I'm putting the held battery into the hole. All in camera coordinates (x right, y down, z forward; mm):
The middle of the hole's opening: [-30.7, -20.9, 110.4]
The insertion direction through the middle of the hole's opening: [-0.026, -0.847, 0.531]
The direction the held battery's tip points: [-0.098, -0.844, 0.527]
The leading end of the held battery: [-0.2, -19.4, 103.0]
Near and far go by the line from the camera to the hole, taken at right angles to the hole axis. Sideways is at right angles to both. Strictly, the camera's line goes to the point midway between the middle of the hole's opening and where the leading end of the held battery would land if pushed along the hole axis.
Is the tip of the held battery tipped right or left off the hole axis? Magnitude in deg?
left, 4.1 deg

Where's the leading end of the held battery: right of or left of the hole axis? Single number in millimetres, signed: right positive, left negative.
29.0

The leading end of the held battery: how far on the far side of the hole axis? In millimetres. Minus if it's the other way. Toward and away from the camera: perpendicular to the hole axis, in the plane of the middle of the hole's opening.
-10.5
